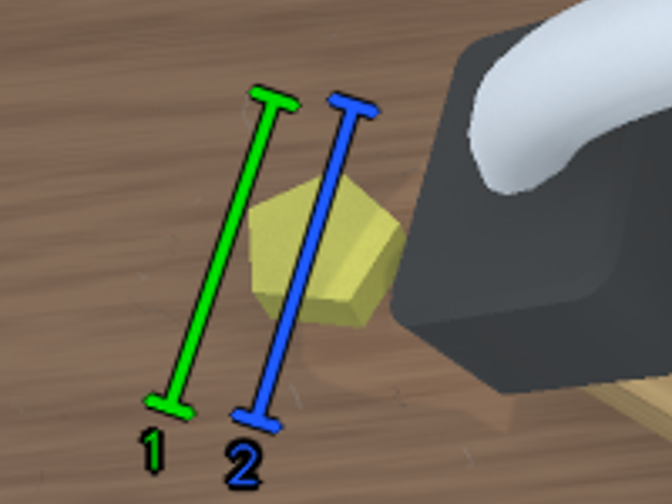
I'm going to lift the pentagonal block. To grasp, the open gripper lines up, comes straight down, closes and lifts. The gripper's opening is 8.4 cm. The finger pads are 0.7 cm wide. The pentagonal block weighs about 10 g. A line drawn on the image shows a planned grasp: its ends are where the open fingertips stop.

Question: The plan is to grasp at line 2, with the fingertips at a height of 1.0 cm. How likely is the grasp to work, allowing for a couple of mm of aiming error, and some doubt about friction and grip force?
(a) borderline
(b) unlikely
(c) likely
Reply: c
